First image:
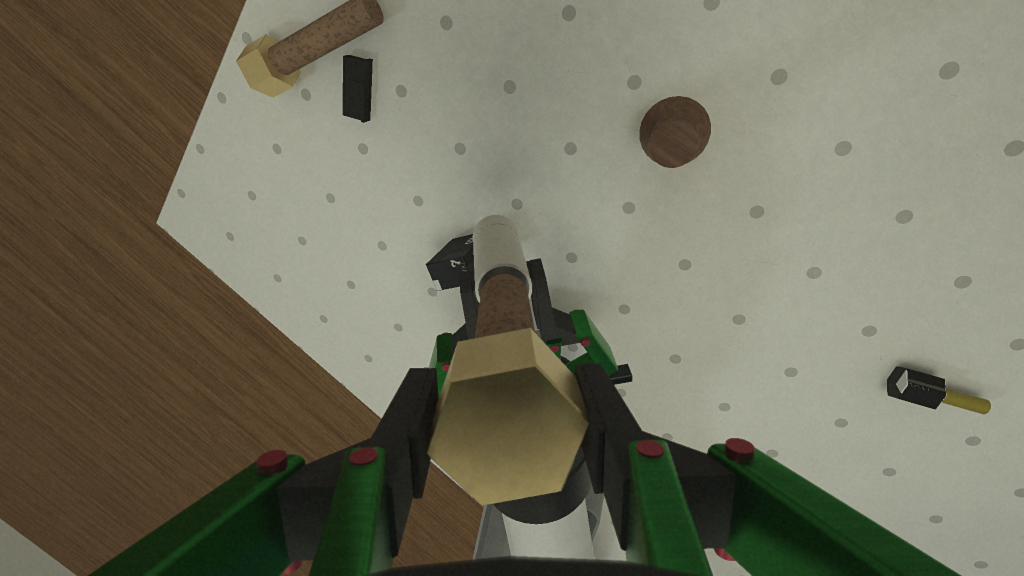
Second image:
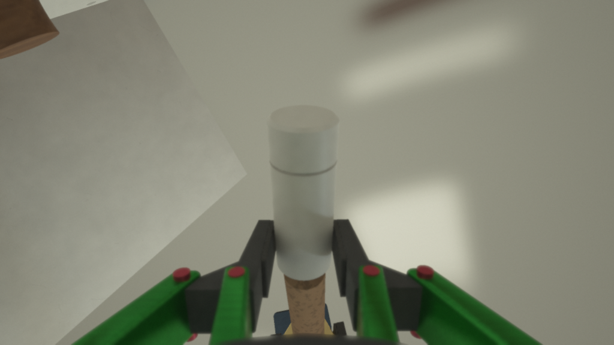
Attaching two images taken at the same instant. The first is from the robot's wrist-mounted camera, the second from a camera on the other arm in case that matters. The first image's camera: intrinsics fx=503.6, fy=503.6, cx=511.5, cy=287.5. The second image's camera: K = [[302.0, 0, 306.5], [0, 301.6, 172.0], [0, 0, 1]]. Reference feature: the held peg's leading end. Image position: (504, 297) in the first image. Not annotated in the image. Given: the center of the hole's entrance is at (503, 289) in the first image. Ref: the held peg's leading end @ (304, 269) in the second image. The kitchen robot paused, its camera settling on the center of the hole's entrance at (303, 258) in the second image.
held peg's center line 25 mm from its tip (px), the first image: (504, 317)
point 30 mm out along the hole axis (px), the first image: (509, 326)
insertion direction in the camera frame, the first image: [-0.08, -0.44, 0.90]
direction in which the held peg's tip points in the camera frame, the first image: [-0.02, -0.27, 0.96]
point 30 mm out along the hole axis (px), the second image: (304, 302)
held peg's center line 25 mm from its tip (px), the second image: (306, 296)
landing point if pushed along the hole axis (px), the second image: (304, 257)
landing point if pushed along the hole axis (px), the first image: (503, 288)
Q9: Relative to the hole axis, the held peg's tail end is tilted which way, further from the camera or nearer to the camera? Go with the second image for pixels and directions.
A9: further
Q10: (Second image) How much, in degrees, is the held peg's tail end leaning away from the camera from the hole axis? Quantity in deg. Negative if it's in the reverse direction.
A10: 11
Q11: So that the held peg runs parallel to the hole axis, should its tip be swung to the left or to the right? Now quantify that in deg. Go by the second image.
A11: 2° right
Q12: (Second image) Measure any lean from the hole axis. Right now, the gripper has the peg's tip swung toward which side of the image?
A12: Left
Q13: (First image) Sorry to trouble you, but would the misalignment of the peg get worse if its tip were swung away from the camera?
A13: Yes
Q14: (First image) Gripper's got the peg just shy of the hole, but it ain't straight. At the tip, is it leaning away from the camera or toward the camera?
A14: Away
